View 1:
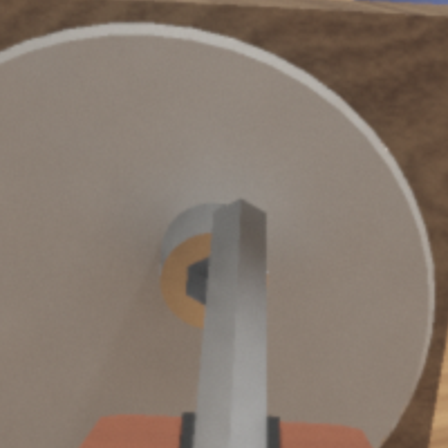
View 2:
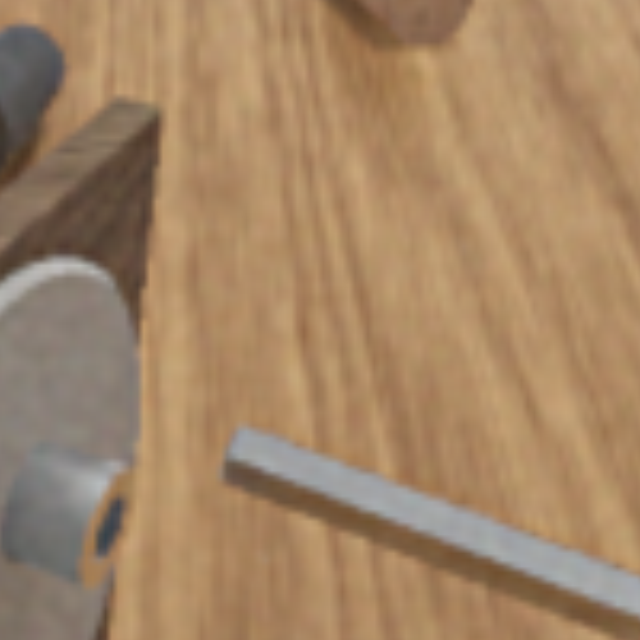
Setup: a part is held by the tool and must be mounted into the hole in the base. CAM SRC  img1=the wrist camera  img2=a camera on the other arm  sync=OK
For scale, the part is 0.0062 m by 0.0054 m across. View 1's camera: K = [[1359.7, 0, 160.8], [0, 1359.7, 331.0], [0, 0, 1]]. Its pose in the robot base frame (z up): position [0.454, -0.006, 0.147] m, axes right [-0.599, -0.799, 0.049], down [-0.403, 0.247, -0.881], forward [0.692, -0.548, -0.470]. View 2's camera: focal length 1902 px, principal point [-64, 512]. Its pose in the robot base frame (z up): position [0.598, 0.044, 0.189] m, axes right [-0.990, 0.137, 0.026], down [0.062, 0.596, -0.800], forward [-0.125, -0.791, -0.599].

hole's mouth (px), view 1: [213, 281]
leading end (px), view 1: [239, 224]
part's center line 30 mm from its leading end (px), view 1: [232, 377]
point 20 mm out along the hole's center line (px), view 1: [217, 369]
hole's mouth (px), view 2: [109, 528]
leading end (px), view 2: [233, 452]
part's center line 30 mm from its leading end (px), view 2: [558, 578]
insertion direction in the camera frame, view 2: [-0.87, -0.32, 0.39]
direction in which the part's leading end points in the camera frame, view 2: [-0.84, -0.36, 0.41]
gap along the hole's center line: 10 mm
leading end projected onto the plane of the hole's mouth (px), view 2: [127, 417]
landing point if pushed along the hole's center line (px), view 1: [236, 186]
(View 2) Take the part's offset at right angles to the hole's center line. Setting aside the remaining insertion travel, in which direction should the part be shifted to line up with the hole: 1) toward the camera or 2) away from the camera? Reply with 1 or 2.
2
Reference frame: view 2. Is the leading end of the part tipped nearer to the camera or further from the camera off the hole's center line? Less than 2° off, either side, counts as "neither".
neither
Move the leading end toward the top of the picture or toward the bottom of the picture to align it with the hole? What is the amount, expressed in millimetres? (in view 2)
down, 10 mm
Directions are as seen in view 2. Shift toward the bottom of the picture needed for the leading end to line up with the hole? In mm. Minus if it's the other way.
+10
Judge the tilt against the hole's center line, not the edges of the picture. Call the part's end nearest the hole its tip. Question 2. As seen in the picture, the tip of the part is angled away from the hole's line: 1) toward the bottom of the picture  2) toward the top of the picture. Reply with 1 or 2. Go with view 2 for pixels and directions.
2
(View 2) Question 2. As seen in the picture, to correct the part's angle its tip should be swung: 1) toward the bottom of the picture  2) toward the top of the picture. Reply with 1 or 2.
1
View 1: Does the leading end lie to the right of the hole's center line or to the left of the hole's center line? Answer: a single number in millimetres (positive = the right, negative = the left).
+3
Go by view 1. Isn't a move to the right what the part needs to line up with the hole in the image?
No
